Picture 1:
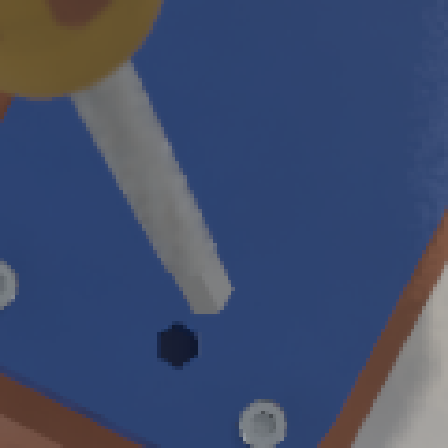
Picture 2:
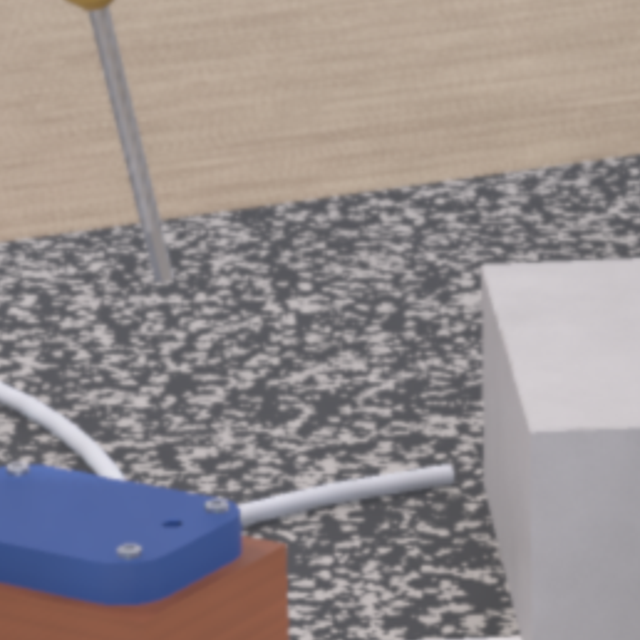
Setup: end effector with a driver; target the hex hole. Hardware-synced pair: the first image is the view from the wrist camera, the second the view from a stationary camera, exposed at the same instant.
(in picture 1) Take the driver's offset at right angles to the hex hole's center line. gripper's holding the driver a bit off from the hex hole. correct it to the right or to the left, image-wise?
to the right
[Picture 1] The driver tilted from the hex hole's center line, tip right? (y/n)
yes
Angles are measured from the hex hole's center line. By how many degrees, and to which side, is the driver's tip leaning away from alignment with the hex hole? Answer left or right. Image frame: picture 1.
14 degrees, right
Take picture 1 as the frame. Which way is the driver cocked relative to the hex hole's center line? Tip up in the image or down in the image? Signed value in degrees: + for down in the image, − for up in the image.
8
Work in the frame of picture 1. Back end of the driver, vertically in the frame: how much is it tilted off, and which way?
8°, up
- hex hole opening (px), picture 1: (177, 345)
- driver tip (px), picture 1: (208, 291)
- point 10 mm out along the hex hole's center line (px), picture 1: (190, 331)
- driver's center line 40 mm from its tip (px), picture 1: (104, 86)
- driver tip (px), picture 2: (164, 278)
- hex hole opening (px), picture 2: (172, 523)
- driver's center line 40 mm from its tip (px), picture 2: (112, 65)
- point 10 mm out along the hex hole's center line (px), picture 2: (169, 469)
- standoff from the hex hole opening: 44.8 mm
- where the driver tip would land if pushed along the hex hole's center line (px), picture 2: (176, 528)
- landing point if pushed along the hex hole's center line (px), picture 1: (150, 358)
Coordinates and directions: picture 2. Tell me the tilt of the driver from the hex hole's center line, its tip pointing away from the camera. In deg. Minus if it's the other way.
13
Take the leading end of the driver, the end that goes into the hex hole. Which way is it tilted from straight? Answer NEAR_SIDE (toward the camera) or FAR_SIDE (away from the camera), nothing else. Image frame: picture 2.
FAR_SIDE
